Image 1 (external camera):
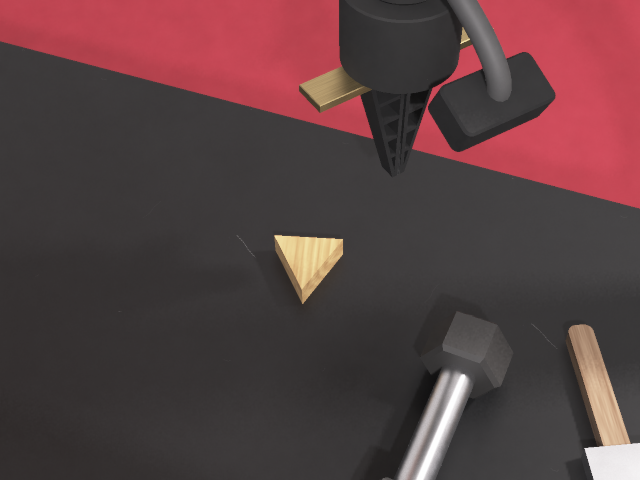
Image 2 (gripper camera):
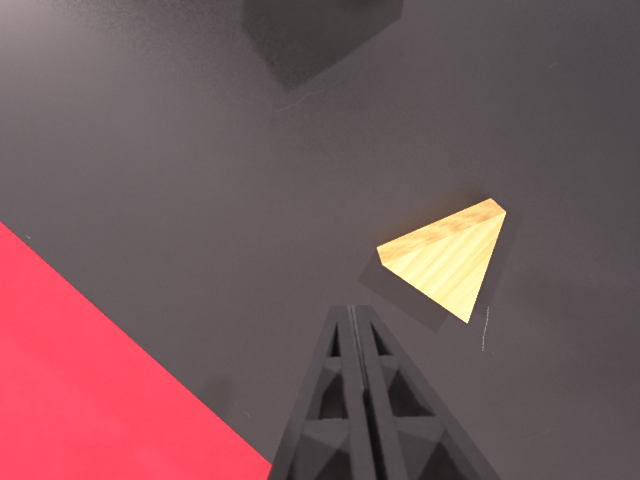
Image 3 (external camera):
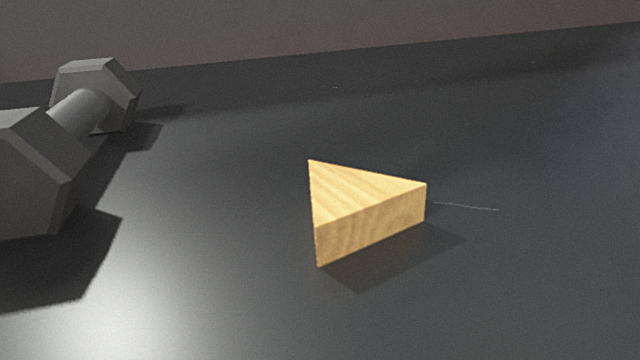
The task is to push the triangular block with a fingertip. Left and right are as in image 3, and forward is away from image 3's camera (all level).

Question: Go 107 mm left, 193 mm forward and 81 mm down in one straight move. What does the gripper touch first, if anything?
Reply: The dumbbell
